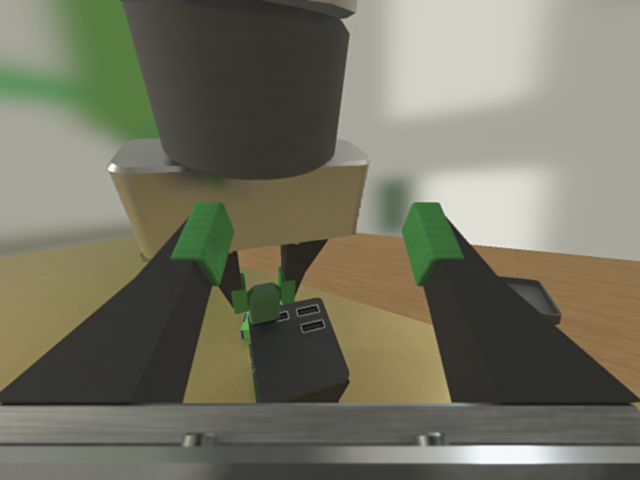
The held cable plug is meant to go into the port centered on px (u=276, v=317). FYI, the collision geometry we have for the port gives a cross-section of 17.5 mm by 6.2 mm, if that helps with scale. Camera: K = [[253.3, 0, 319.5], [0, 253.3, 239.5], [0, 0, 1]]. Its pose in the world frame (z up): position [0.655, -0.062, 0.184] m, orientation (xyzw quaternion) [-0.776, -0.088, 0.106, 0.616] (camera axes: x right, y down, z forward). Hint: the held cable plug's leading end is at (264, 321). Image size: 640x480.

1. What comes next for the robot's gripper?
Shift the held cable plug 9.2 mm right and 3.8 mm away from the camera. Then push it straight in.
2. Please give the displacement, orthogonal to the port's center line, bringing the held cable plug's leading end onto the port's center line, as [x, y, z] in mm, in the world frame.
[6.9, 7.1, 1.2]
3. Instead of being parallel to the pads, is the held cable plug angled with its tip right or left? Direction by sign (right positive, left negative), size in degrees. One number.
-1
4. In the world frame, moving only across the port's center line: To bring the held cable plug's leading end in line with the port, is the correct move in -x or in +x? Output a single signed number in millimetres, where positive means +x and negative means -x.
6.9
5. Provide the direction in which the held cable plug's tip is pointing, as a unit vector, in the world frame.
[-0.31, 0.43, -0.85]
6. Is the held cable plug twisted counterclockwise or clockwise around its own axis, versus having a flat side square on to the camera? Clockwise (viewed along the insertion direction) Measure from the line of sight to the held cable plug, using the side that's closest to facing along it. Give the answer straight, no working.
counterclockwise
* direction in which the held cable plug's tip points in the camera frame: [-0.14, 0.73, 0.67]
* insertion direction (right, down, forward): [-0.13, 0.72, 0.68]
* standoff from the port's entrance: 1.9 mm
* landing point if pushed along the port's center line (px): (264, 322)
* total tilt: 1 deg
